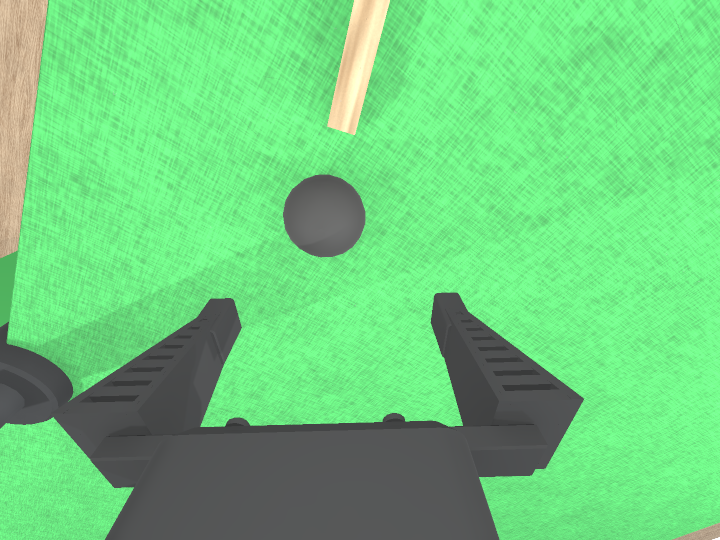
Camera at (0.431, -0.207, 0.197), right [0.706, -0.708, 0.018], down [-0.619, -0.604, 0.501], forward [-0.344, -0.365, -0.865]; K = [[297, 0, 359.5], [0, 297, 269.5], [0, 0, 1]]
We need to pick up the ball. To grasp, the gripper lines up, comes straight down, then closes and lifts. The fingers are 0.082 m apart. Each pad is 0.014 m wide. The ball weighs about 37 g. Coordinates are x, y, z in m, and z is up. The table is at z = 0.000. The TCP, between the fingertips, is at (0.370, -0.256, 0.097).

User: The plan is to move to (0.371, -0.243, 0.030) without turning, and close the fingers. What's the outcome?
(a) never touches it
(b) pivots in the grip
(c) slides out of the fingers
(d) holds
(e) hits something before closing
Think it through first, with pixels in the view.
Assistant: Open fingertips: (258, 230) and (394, 227)
Their height above the table: 0.030 m
Way in: clear.
The fingers overlap it by 0.019 m from their tips.
Width at the pads: 0.046 m
Once gripped, the pads press on it about 10° from head-on.
Weight: about 37 g
Center of mass: (324, 217), 0.006 m horizontally from the middle of where it's gripped
The pads can hold that.
Answer: d
